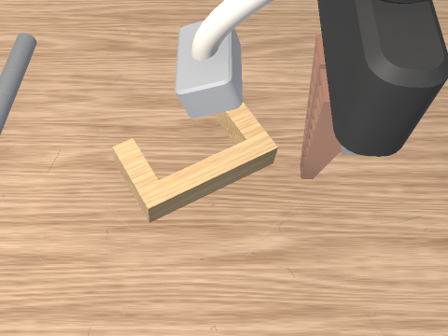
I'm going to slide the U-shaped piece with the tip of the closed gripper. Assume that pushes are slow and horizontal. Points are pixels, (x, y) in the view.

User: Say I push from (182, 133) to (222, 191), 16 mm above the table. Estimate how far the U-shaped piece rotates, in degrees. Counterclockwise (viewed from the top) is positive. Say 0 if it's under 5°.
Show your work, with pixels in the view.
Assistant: In the view, it goes mostly down.
The center of mass is at (200, 163).
The push's line passes through the center of mass.
Pushing down, through the center of mass, slides it with almost no turn.
Answer: 0
